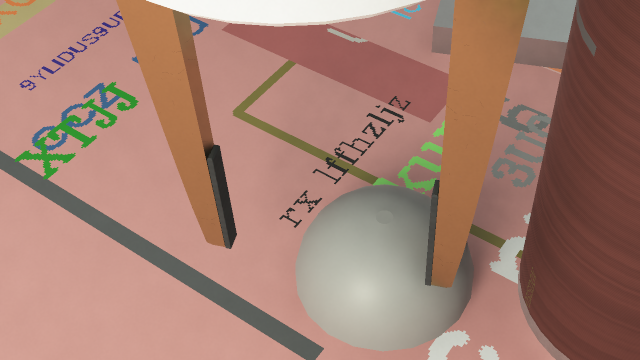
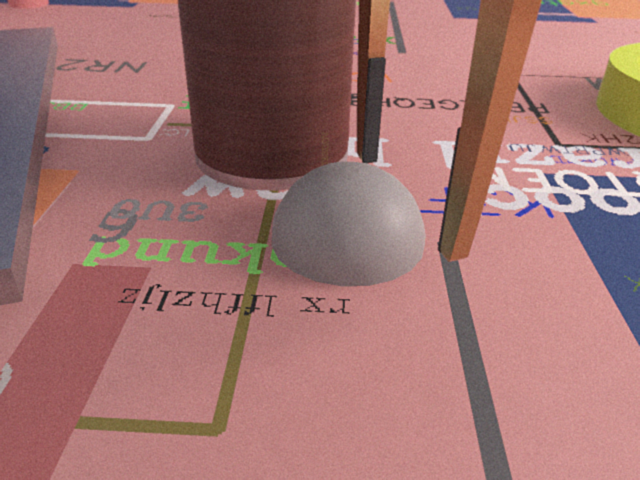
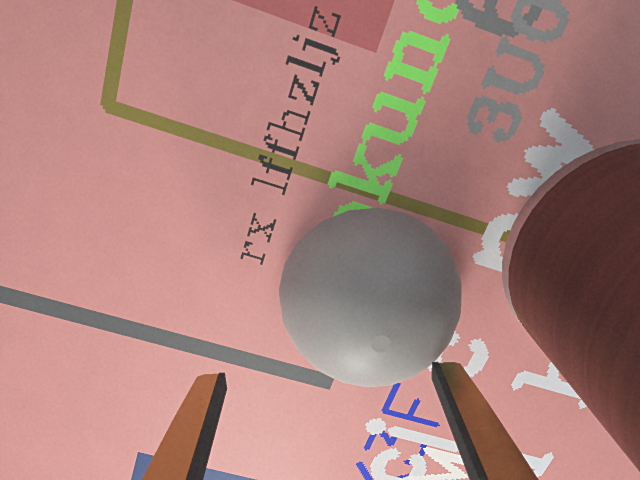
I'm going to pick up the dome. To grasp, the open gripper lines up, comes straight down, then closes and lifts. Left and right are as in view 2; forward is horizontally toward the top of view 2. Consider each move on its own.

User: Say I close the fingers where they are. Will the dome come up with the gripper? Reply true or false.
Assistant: false

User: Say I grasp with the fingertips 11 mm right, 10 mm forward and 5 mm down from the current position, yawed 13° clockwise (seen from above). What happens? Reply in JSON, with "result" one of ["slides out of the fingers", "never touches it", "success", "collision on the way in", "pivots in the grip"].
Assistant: {"result": "never touches it"}
